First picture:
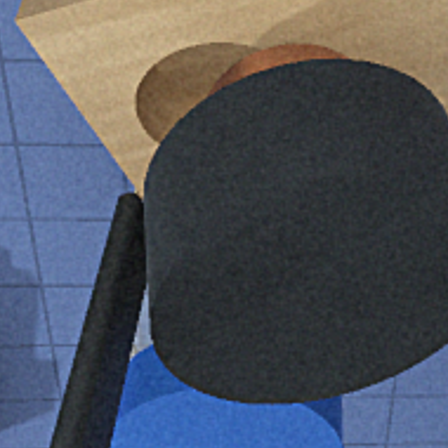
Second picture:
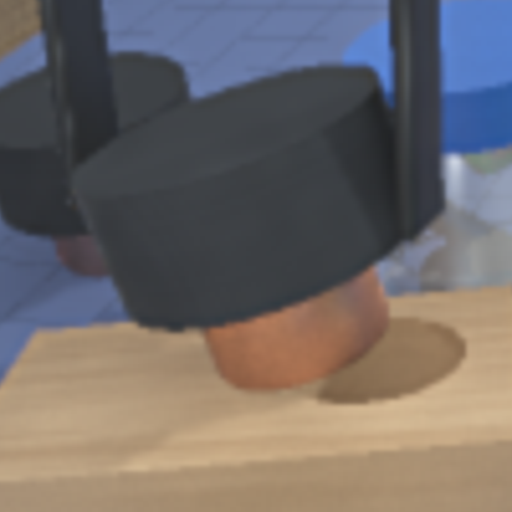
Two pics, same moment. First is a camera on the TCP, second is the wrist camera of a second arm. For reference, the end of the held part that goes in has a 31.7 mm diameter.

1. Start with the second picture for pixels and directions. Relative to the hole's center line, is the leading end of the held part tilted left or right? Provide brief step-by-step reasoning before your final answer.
Leading end at [306, 345]
30 mm back along its center line: [247, 188]
If it were straight, that would be at [276, 183]
The difference has a component of 29.6 px left
At about 6.1 px/mm, that's 29.6 / 6.1 = 4.9 mm
Its rear end leans asin(4.9 / 30) = 9° that way, so its leading end points right
=> right
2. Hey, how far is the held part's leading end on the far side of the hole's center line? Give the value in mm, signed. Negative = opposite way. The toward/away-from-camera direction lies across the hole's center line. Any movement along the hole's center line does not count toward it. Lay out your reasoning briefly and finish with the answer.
The second picture: leading end at [306, 345], hole at [373, 358]
The first picture: leading end at [286, 107], hole at [223, 106]
Let g be the gap along the axis, d the offset away from the second picture's camera, and s the offset to the right in the second picture
s ≈ -11.2 mm
In the second picture it looks 4.0 mm out along the axis: 0.9 g + 0.44 d + 0.01 s = 4.0
In the first picture it looks 11.5 mm across the axis (right is positive): 0.55 d - 0.83 s = 11.5
Solving: g = 2.6 mm, d = 4.0 mm
=> +4.0
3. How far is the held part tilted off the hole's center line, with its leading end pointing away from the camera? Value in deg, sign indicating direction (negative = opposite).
-2
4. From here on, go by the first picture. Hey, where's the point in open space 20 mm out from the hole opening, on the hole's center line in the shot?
[218, 193]
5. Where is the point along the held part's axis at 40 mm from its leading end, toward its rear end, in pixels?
[334, 293]
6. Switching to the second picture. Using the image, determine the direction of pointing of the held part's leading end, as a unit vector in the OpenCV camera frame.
[0.31, 0.86, 0.41]
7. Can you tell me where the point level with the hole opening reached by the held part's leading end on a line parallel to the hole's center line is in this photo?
[308, 359]
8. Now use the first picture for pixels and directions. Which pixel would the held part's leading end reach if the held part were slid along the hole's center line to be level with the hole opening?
[286, 97]
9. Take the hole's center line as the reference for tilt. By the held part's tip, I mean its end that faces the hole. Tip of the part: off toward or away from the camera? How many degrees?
Away, 3°
